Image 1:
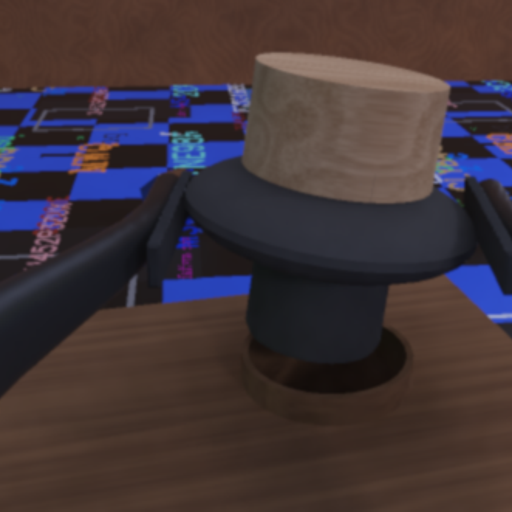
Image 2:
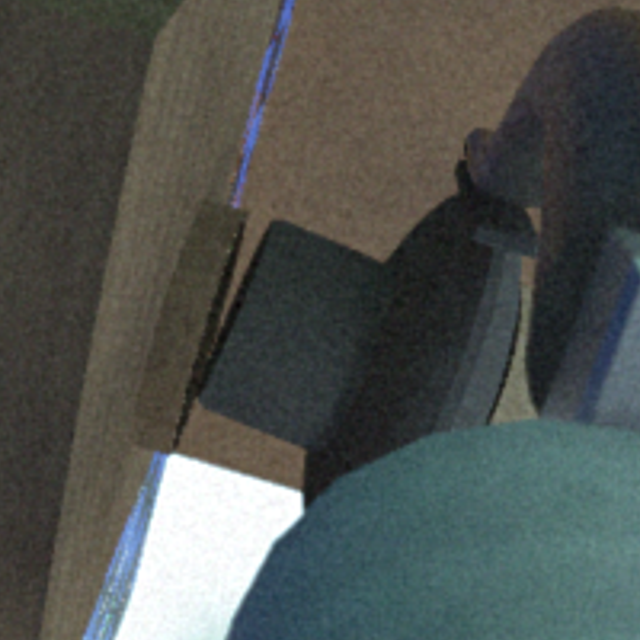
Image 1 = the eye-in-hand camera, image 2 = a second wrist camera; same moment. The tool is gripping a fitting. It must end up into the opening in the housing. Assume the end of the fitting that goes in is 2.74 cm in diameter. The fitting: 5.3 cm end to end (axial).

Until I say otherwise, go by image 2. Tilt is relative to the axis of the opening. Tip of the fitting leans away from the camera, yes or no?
No

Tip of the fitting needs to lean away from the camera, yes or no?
Yes

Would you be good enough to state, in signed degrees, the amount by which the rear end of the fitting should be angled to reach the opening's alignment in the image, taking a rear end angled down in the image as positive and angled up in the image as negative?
-6°

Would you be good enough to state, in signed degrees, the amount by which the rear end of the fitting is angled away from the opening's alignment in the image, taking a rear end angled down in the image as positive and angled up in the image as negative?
+6°

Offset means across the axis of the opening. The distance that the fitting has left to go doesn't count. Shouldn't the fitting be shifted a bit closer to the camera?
Yes

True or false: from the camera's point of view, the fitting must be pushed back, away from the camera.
False

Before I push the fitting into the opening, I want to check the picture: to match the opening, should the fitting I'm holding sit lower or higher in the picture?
lower

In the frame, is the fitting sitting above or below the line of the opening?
Above
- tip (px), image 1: [311, 331]
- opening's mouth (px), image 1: [327, 349]
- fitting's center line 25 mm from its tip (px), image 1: [330, 212]
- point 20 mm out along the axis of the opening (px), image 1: [329, 255]
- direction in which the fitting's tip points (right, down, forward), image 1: [-0.14, 0.98, 0.17]
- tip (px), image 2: [233, 309]
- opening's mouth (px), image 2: [209, 334]
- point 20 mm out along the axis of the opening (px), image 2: [355, 378]
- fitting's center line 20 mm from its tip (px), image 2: [370, 366]
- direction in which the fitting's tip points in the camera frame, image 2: [-0.91, -0.40, -0.13]
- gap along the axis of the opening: 2.0 mm
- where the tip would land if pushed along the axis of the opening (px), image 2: [219, 305]
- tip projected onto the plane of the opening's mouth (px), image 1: [311, 340]
